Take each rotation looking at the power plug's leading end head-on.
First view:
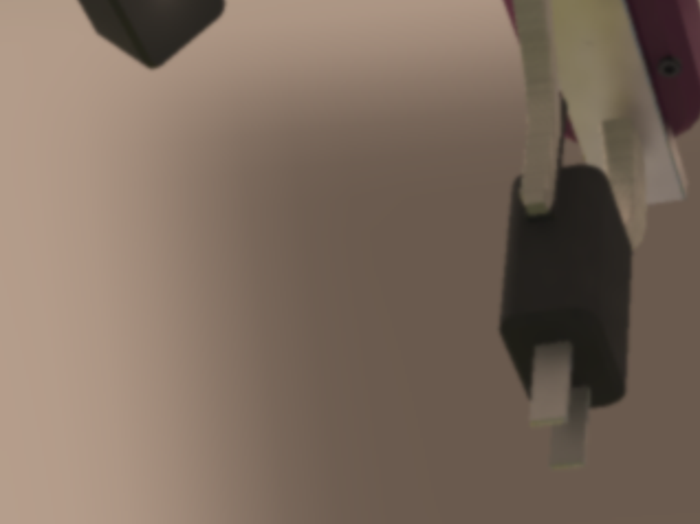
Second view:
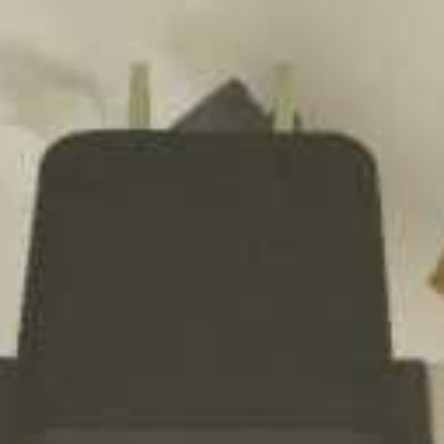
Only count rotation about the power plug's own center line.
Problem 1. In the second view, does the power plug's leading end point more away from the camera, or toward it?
Away
